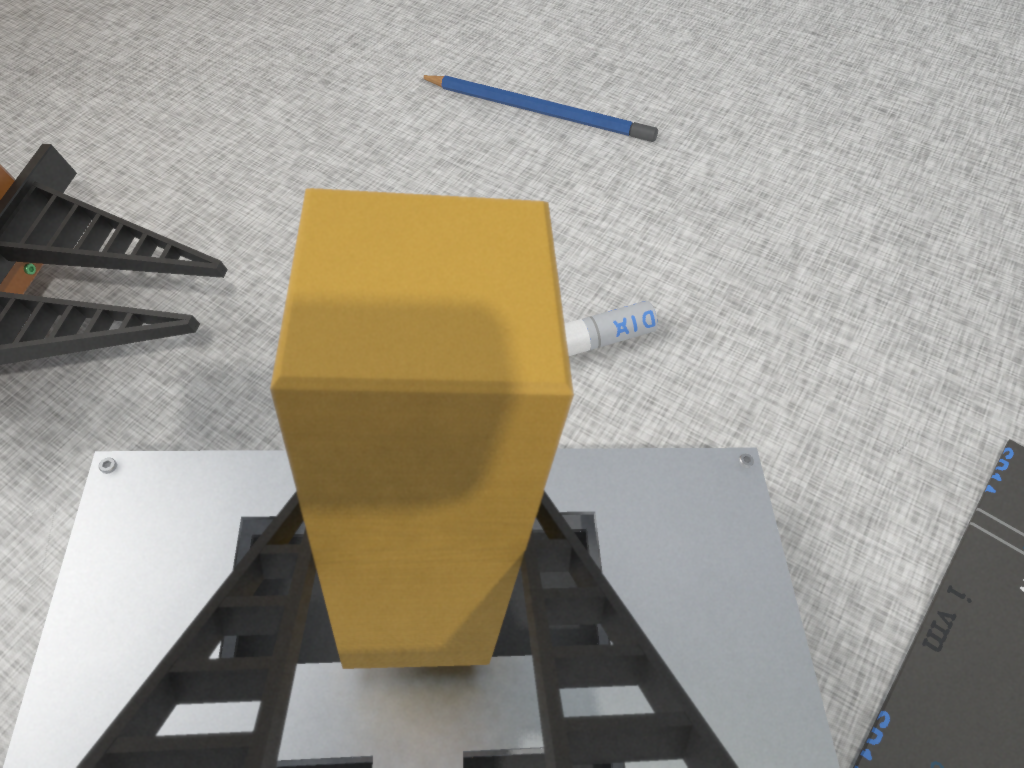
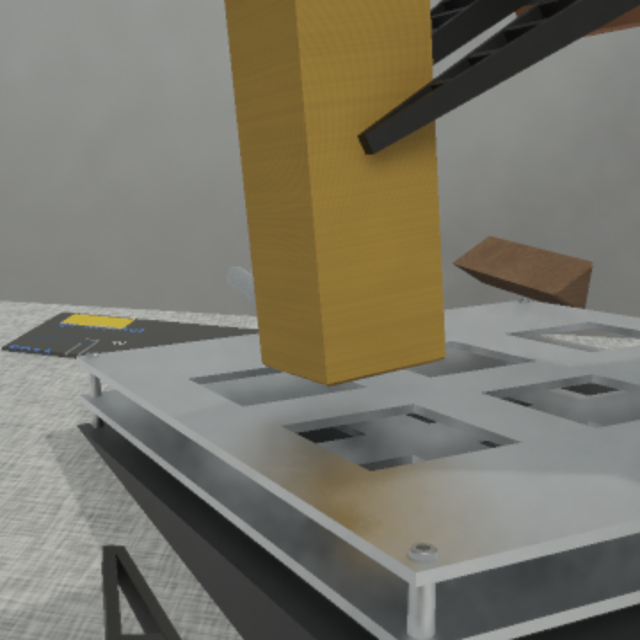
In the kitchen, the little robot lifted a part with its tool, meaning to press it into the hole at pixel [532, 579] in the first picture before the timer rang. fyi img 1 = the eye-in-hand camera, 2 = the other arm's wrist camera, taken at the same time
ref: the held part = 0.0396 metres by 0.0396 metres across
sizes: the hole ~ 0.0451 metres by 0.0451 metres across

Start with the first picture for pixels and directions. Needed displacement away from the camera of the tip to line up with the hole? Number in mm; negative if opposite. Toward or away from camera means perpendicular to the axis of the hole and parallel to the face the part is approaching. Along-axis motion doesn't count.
14.0
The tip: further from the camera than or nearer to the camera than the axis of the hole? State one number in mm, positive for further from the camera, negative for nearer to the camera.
-14.0
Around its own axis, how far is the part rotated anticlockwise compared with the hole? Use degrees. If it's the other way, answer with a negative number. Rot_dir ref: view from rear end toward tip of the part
0
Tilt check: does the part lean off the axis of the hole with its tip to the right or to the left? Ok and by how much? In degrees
left, 1 degree
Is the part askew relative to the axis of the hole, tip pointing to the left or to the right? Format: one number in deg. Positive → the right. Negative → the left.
-1
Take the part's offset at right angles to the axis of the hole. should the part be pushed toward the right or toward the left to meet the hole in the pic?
toward the right
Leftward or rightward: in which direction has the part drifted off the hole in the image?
Leftward
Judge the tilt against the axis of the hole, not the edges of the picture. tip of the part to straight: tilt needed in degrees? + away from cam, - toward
+4°
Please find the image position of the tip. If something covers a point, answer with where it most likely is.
[418, 596]
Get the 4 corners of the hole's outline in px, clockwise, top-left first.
[460, 513], [595, 511], [611, 652], [461, 658]
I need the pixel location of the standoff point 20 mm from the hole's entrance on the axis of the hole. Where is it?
[540, 559]
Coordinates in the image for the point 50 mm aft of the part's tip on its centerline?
[420, 521]
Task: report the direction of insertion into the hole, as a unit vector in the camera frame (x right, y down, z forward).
[-0.09, 0.54, 0.84]
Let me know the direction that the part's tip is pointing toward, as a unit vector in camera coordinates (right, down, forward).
[-0.12, 0.60, 0.79]
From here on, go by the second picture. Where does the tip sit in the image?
[350, 363]
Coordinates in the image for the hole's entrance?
[273, 382]
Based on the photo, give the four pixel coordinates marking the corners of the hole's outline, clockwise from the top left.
[187, 378], [299, 362], [367, 387], [242, 406]
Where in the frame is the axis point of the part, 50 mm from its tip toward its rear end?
[337, 195]
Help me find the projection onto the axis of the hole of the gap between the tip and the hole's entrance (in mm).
12.0 mm
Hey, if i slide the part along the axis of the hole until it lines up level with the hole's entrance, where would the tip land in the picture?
[349, 402]
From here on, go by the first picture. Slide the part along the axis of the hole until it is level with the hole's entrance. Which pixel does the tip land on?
[419, 608]
